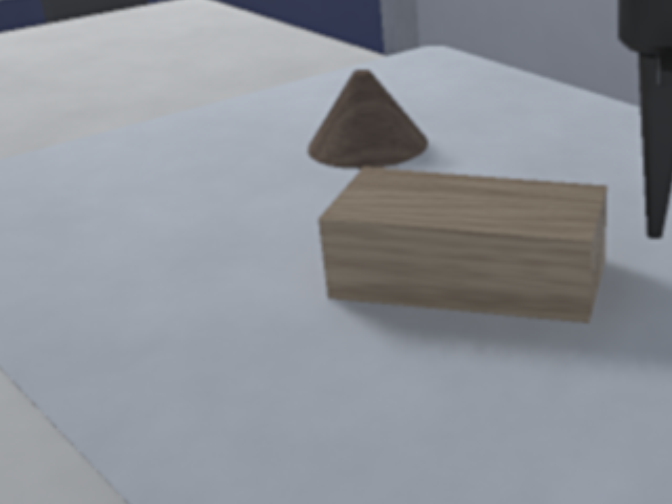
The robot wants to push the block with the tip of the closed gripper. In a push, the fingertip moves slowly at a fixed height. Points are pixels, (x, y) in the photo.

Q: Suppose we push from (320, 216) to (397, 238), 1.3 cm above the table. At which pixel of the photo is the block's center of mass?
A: (470, 241)

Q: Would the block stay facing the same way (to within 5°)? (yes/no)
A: yes
